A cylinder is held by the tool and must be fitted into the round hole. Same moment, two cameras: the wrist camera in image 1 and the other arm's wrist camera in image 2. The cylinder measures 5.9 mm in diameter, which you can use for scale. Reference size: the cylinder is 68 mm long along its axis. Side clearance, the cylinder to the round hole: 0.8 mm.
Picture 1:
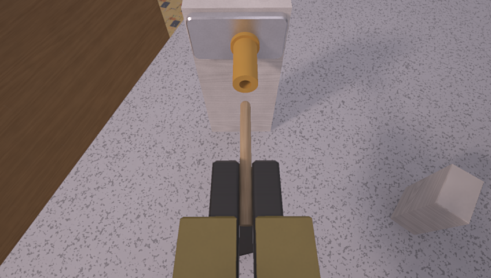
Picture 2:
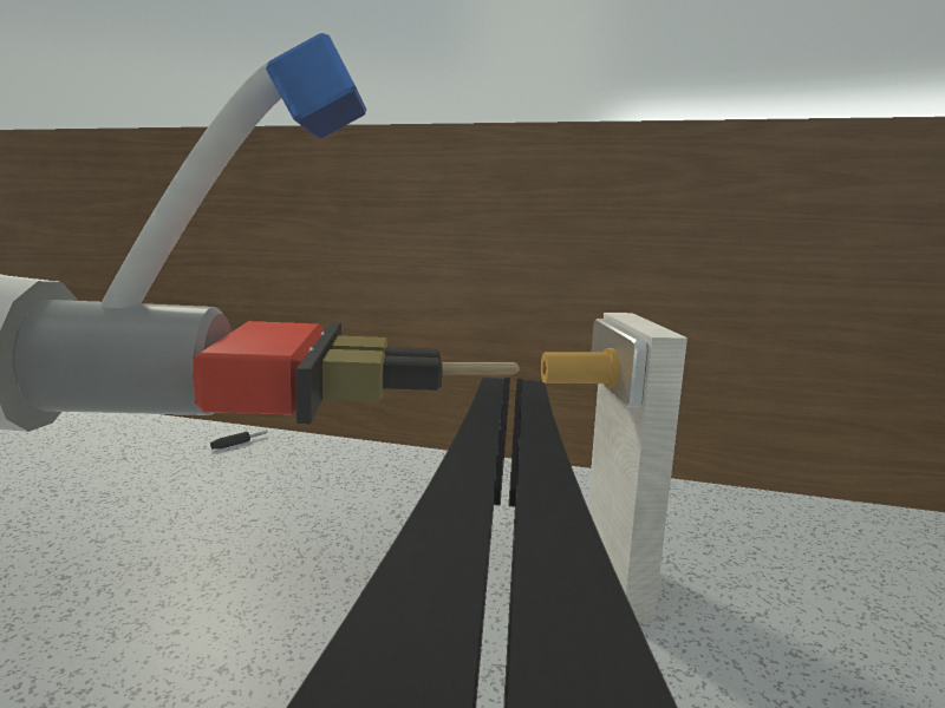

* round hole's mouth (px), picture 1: [245, 84]
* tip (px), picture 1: [245, 101]
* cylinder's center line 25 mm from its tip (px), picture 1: [245, 139]
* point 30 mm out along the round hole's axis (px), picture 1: [245, 127]
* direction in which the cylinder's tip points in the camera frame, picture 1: [-0.01, -0.88, 0.48]
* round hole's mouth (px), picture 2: [544, 367]
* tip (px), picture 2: [519, 368]
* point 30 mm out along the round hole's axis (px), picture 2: [484, 367]
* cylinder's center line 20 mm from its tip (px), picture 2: [479, 368]
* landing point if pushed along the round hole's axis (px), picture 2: [544, 368]
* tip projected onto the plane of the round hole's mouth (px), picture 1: [245, 84]
